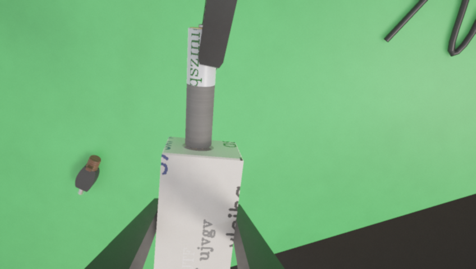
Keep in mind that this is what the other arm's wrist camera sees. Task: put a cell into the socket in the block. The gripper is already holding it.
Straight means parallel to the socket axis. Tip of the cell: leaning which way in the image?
Right

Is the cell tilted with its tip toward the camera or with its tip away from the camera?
It's tilted 7.7° with its tip away from the camera.
